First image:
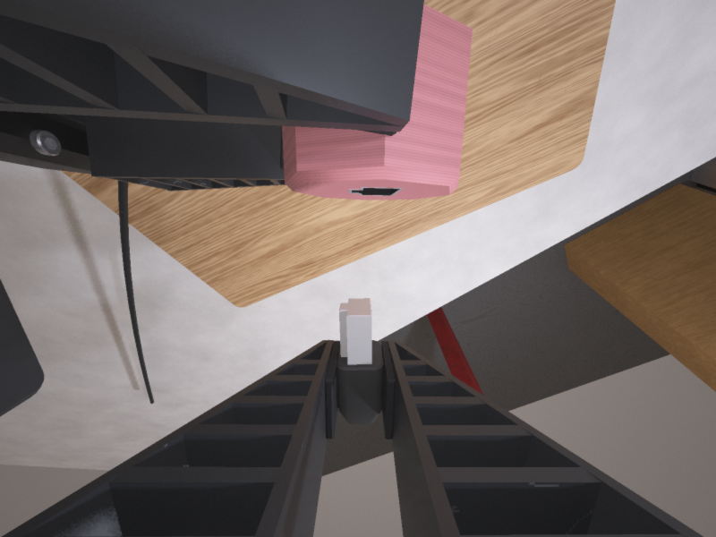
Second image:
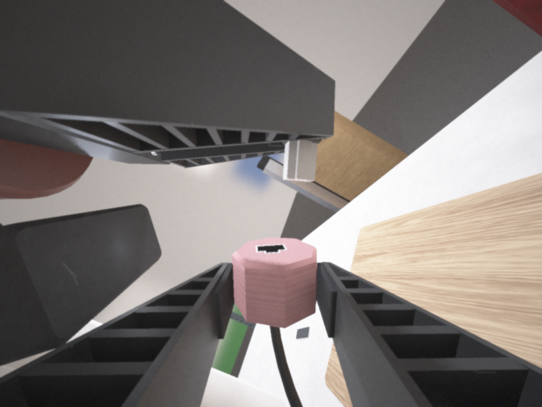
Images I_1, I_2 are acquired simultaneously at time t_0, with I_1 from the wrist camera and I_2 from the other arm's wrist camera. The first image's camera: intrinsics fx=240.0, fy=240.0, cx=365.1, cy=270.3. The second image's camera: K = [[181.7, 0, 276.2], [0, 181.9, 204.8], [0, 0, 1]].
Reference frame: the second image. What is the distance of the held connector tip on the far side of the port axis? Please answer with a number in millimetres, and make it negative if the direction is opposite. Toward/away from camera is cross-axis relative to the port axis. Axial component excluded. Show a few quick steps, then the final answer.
The second image: tip at (298, 180), port at (270, 247)
The first image: tip at (359, 306), port at (378, 192)
Let g be the gap along the axis, d the offset away from the second image's camera, and s the offset to the right in the second image
s ≈ 12.0 mm
In the second image it looks 26.9 mm out along the axis: 0.94 g + 0.33 d - 0.03 s = 26.9
In the first image it looks -4.5 mm across the axis (right is positive): 0.96 d - 0.29 s = -4.5
Solving: g = 29.4 mm, d = -1.1 mm
=> -1.1
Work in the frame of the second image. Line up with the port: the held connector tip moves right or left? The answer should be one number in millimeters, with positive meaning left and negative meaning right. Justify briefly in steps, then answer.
Tip at (298, 180), port at (270, 247)
Gap along the axis ≈ 29.2 mm
Pushed straight in, it lands at (298, 248)
Its miss has a component of 27.7 px right
Scale that way ≈ 2.3 px/mm
Offset = 27.7 / 2.3 = 12.0 mm
=> 12.0
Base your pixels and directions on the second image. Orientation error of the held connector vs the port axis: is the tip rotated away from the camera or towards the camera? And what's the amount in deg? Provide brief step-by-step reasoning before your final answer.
If it were straight, the held connector would be seen about 91° from end-on
It's seen about 94° from end-on
Its back end leans 94 - 91 = 3° away from the camera, so its tip points towards the camera
=> 3° towards
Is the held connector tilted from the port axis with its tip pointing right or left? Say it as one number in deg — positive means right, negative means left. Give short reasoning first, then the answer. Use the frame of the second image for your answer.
Tip at (298, 180)
10 mm back along its center line: (300, 155)
If it were straight, that would be at (298, 155)
The difference has a component of 2.0 px right
At about 2.46 px/mm, that's 2.0 / 2.46 = 0.8 mm
Its back end leans asin(0.8 / 10) = 5° that way, so its tip points left
=> -5
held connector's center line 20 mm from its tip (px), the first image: (360, 366)
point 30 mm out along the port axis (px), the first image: (375, 326)
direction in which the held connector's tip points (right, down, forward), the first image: [-0.01, -0.96, -0.28]
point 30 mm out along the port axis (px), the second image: (269, 178)
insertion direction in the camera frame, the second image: [0.02, 0.99, 0.11]
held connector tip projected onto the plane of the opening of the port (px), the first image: (360, 197)
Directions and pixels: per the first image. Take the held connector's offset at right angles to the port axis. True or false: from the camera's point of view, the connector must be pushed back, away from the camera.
False
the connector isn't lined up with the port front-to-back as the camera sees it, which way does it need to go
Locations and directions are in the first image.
forward, toward the camera
